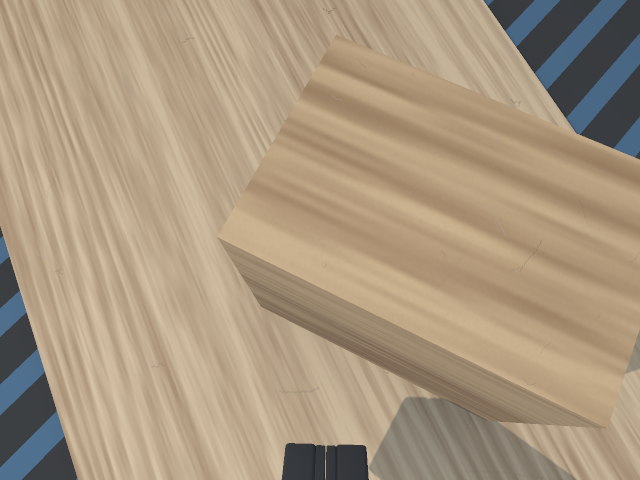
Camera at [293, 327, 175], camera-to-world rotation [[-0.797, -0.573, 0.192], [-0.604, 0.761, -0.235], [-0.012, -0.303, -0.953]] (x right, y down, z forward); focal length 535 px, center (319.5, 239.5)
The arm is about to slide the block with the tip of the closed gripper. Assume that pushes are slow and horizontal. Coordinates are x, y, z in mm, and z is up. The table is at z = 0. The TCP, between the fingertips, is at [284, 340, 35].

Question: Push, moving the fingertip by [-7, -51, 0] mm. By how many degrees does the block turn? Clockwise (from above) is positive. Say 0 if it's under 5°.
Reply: -29
